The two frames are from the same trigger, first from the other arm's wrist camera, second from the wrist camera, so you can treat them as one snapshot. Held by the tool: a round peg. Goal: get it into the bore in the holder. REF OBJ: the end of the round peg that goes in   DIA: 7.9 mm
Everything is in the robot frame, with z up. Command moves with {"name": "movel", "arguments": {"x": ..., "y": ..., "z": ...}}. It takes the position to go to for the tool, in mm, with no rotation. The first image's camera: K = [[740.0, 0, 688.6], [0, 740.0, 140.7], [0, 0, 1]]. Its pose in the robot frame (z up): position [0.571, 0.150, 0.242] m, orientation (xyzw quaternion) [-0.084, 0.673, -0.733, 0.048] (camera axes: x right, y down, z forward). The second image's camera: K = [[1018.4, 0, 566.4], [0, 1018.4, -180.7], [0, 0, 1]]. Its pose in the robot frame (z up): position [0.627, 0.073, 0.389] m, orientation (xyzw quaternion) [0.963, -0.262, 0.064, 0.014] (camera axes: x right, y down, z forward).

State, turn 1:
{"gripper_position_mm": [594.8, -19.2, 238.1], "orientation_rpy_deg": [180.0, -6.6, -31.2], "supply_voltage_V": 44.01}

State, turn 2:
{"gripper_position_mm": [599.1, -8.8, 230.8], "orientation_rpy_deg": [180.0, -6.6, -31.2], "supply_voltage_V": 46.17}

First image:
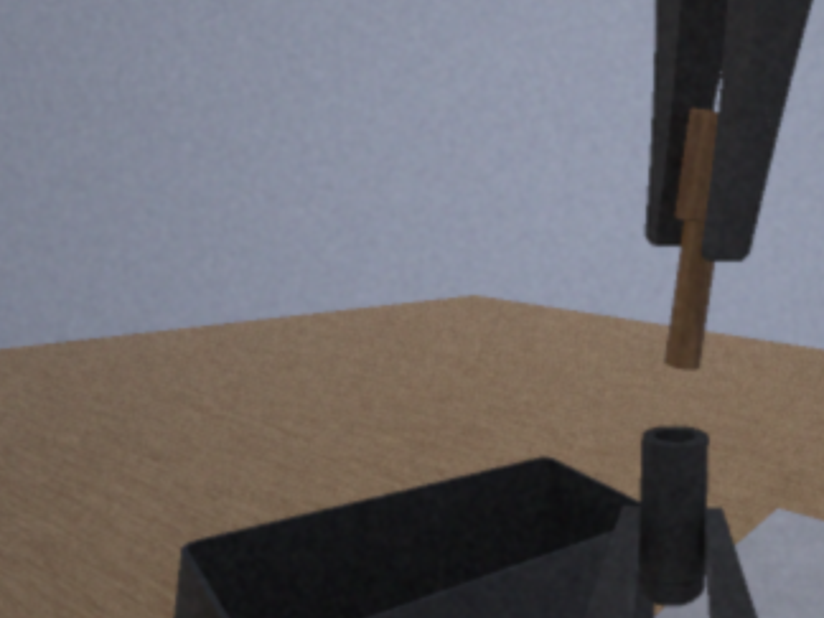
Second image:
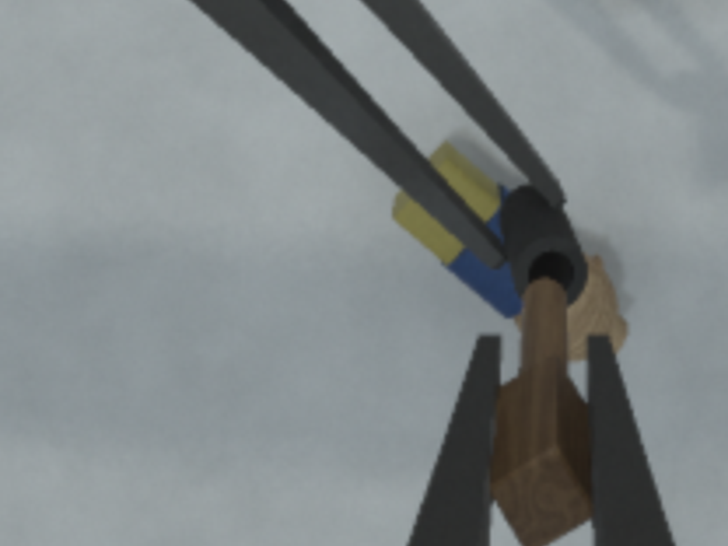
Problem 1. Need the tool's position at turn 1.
[594.8, -19.2, 238.1]

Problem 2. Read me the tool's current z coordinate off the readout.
230.8

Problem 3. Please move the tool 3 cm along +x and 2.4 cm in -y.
{"name": "movel", "arguments": {"x": 629.1, "y": -32.8, "z": 230.8}}
